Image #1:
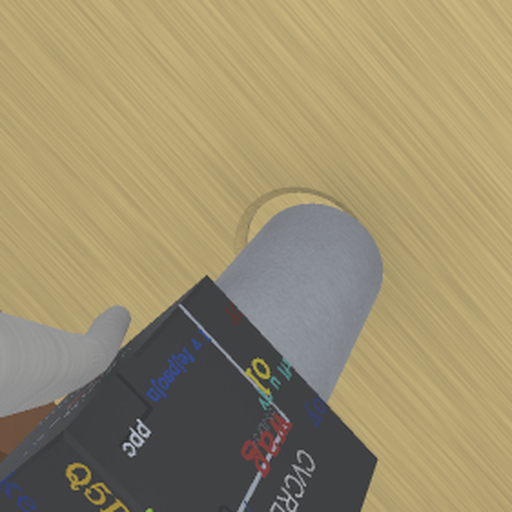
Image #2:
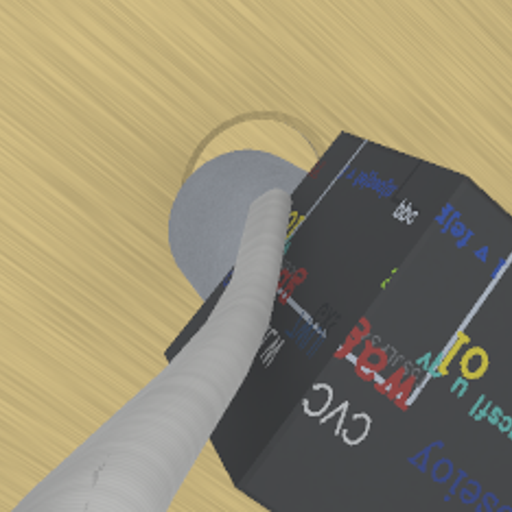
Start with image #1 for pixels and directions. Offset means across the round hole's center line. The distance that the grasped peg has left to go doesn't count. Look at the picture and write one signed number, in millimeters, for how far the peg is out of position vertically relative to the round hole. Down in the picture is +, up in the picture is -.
-3.4 mm
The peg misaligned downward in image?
No
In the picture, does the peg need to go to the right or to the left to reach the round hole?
It needs to go to the left.
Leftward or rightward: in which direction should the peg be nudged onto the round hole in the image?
Leftward
